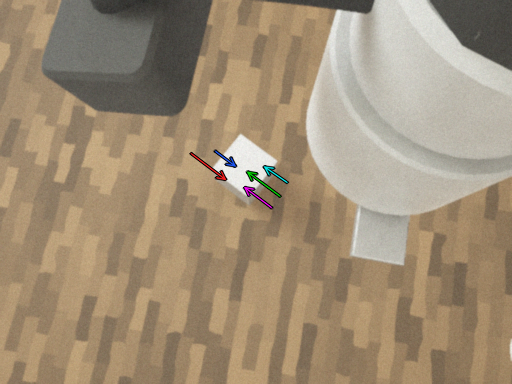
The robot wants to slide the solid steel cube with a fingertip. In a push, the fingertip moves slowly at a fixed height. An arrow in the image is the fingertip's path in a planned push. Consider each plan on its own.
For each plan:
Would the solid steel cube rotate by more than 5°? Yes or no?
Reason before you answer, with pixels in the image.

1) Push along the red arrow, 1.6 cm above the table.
Center of mass: [245, 171]
Path: [191, 153] to [225, 179]
Looking along the push, its line passes 1.7 cm right of the center of mass.
Pushing on the right turns it counterclockwise.
Answer: Yes

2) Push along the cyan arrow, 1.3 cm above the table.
Center of mass: [245, 171]
Path: [287, 182] to [264, 167]
Looking along the push, its line passes 1.6 cm right of the center of mass.
Pushing on the right turns it counterclockwise.
Answer: Yes
